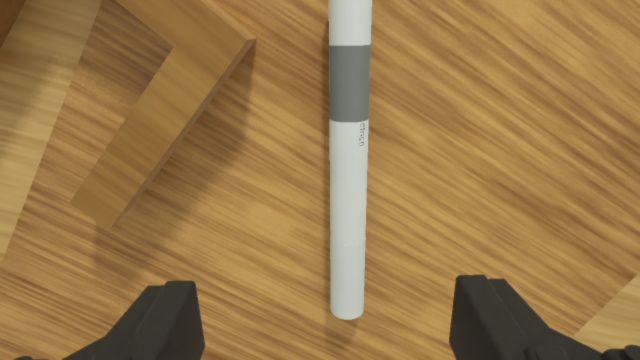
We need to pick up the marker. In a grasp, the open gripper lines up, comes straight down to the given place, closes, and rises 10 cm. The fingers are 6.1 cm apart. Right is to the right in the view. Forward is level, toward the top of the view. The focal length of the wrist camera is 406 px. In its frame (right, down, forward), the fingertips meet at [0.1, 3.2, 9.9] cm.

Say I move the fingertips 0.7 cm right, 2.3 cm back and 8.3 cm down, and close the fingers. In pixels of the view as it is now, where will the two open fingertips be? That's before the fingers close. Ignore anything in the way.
[272, 235] and [406, 232]

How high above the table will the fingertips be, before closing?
0.8 cm

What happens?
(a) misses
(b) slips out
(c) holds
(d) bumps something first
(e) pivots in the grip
c
